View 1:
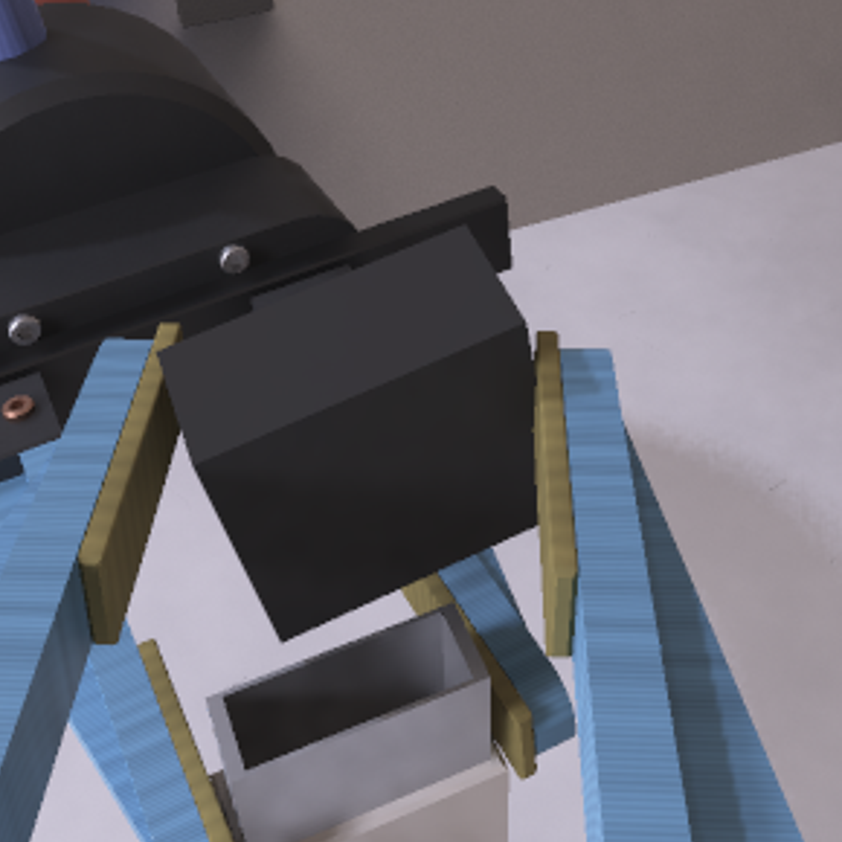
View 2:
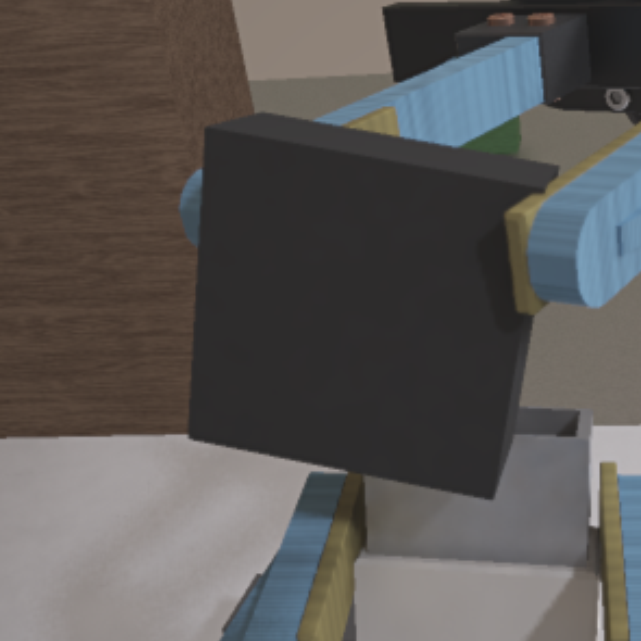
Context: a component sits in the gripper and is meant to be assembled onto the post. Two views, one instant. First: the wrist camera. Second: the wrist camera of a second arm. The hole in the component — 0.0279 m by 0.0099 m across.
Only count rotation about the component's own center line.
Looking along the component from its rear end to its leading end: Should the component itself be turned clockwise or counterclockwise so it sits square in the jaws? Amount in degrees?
clockwise, 24°
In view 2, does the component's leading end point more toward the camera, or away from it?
away
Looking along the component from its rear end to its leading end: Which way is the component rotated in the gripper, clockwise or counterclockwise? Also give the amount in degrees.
counterclockwise, 24°
